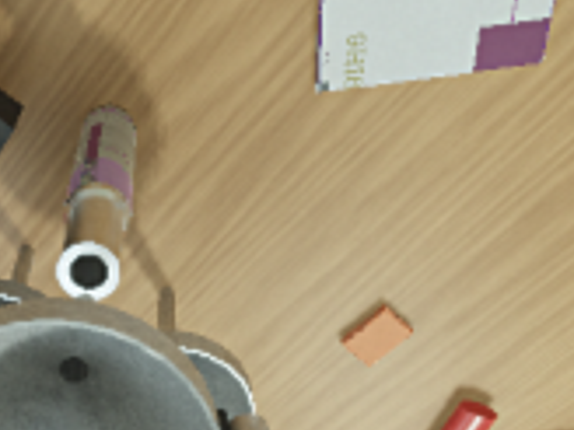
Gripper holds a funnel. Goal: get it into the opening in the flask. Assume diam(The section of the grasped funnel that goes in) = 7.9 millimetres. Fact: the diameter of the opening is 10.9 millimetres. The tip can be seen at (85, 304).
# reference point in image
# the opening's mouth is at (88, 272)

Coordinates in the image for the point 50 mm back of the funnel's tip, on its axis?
(71, 387)

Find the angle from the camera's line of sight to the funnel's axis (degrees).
20 degrees

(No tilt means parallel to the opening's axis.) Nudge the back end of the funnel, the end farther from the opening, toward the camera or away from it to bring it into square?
Away from it

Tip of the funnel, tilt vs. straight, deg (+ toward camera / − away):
-10°

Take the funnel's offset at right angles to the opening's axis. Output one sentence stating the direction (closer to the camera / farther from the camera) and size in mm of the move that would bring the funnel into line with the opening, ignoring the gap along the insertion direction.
Move it 4 mm closer to the camera.

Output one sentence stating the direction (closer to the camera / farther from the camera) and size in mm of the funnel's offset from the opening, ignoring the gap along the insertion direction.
The funnel is 4 mm farther from the camera.

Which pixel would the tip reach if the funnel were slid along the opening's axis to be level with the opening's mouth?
(87, 285)

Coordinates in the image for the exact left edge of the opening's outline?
(68, 269)

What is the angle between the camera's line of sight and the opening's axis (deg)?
28 degrees

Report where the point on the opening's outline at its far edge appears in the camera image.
(86, 290)
